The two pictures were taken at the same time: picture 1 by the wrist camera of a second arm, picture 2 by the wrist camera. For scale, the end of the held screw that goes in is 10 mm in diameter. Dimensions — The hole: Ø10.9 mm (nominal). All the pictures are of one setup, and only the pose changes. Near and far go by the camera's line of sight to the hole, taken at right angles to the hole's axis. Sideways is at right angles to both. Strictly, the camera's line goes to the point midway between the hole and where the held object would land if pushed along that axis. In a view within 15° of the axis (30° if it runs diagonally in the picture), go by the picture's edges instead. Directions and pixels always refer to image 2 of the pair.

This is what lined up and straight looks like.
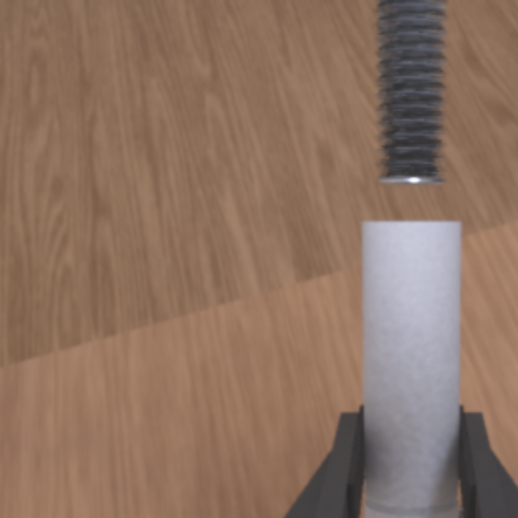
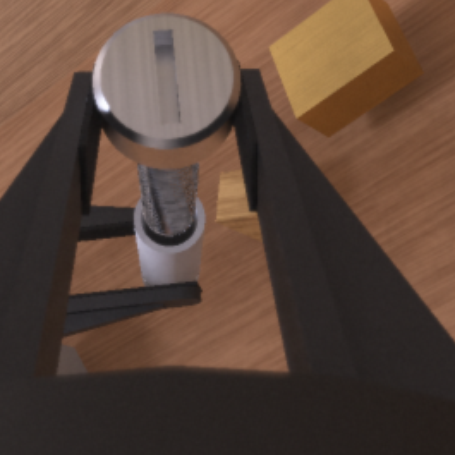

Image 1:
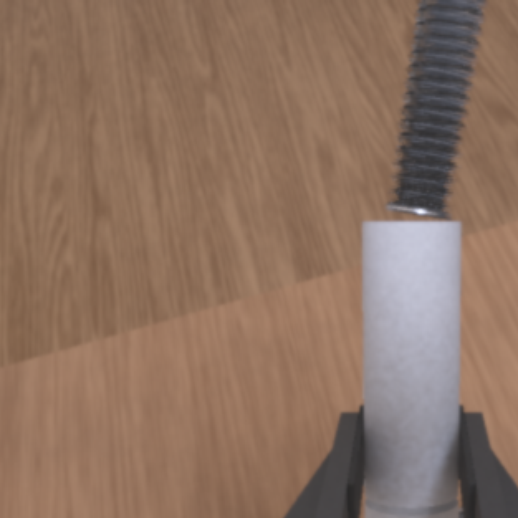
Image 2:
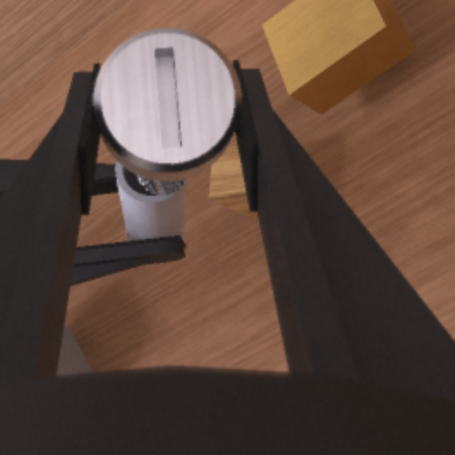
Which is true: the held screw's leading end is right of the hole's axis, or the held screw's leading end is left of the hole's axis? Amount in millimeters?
Right, 2.1 mm
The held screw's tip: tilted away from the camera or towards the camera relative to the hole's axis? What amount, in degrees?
Away, 9°

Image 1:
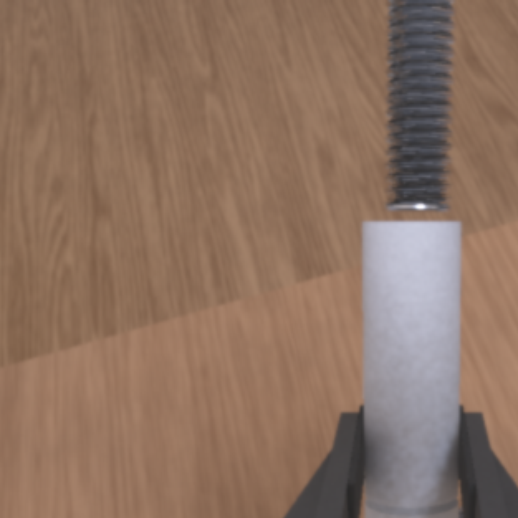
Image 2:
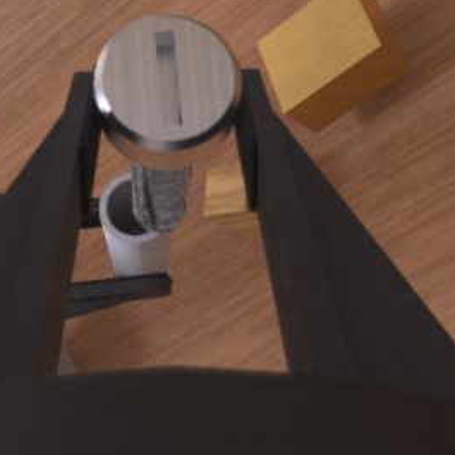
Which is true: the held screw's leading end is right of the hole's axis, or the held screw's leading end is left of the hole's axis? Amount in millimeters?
Right, 4.5 mm
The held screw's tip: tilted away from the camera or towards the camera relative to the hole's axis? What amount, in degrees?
Away, 1°

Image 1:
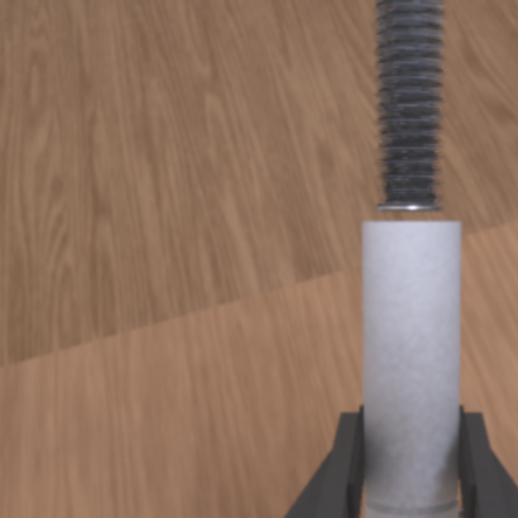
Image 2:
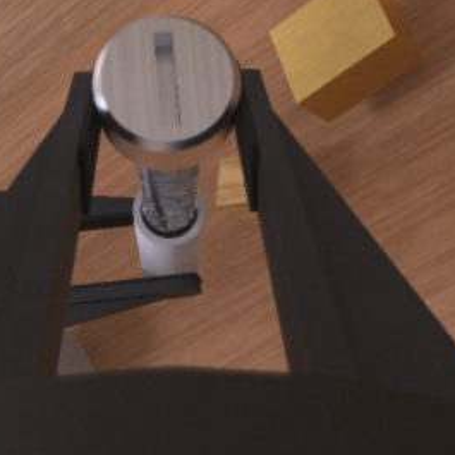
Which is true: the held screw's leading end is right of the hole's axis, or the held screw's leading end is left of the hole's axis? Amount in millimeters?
0.0 mm
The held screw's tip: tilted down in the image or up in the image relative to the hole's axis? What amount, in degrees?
0°

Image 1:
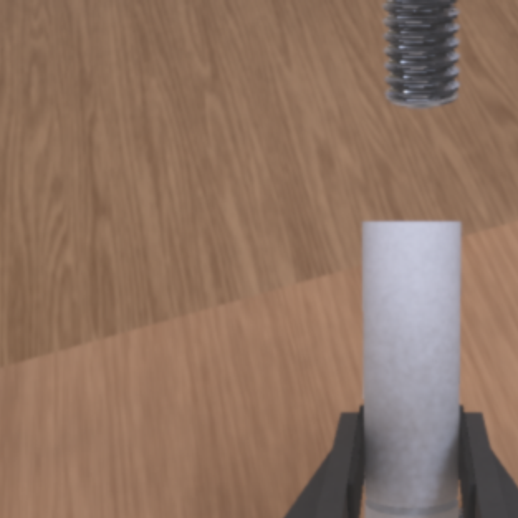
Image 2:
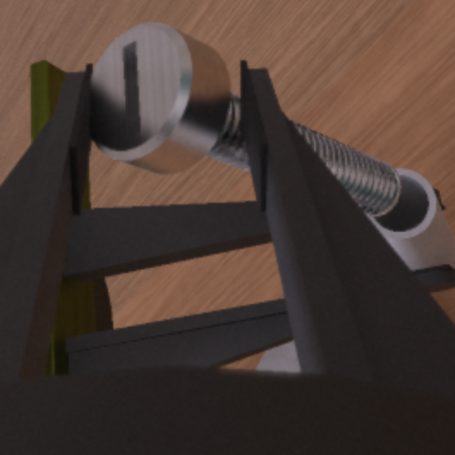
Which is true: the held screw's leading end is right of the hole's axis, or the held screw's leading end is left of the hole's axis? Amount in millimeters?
Left, 2.2 mm
